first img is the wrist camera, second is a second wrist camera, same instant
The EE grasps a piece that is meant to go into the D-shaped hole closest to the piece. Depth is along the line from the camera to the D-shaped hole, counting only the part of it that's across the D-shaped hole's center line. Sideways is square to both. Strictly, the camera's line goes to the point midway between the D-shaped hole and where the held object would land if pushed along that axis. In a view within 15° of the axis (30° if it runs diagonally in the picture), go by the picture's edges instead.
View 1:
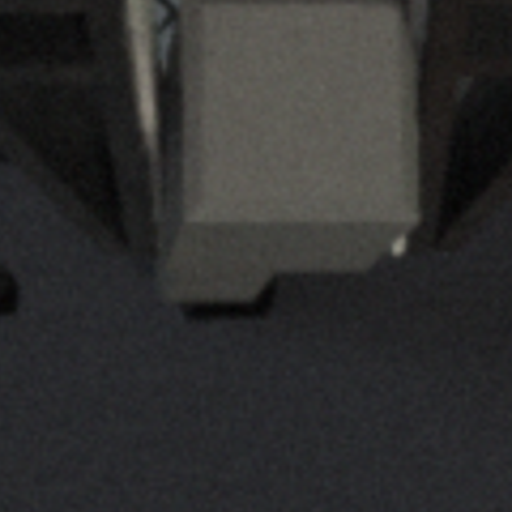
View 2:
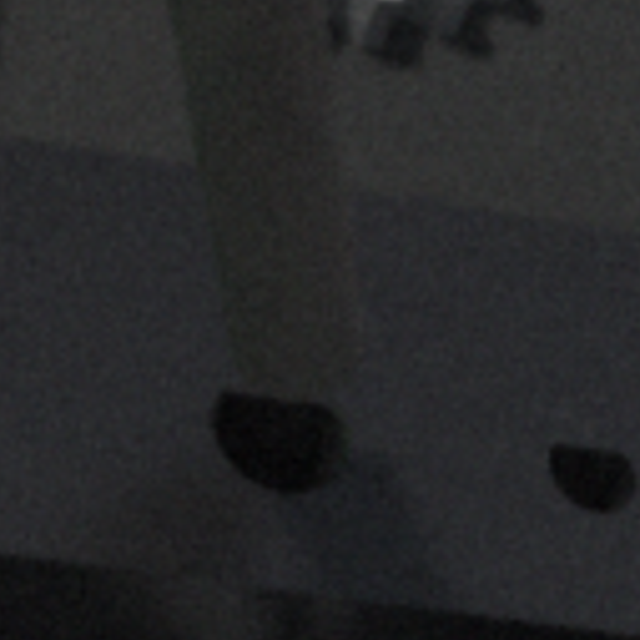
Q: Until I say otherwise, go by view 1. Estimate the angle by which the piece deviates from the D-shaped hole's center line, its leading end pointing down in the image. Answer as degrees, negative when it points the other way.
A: +8
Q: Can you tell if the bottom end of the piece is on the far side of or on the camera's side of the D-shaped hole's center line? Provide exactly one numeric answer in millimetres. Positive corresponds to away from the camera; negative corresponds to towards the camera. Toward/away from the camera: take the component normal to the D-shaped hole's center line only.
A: -1.5
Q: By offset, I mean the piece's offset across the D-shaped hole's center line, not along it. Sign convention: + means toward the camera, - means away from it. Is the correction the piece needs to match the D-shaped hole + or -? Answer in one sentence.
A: The correction is -.
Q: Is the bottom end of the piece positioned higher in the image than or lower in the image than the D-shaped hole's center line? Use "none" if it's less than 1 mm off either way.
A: none
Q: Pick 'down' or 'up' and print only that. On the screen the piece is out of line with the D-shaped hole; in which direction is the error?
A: up
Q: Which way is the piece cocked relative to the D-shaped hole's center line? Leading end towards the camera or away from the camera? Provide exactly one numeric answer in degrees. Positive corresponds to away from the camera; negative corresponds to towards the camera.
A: +19
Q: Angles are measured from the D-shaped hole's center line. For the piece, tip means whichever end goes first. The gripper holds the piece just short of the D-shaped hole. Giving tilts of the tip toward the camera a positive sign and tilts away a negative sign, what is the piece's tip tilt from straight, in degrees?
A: -19°
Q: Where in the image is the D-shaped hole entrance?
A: [223, 285]
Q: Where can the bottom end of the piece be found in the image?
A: [208, 271]
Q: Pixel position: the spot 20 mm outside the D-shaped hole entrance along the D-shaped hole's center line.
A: [153, 257]
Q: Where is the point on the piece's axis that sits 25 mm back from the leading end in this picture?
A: [230, 230]
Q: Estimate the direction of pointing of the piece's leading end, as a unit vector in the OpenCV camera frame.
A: [-0.07, 0.14, 0.99]
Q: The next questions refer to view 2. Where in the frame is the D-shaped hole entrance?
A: [280, 428]
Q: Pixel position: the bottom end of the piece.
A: [297, 343]
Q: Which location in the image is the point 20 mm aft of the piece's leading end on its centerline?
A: [269, 154]
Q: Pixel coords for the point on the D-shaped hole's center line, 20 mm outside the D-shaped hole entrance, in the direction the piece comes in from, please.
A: [364, 260]
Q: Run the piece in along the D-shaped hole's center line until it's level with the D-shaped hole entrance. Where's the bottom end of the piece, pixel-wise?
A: [257, 425]
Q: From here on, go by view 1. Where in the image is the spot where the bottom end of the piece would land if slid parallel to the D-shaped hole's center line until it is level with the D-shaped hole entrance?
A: [241, 285]
